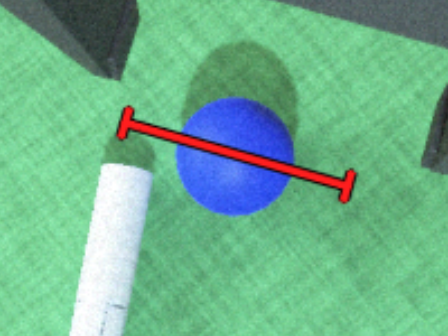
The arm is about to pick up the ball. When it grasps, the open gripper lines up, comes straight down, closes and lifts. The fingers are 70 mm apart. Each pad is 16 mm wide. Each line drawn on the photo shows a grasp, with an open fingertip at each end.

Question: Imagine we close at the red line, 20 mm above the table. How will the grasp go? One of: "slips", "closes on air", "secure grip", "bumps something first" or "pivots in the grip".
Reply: secure grip
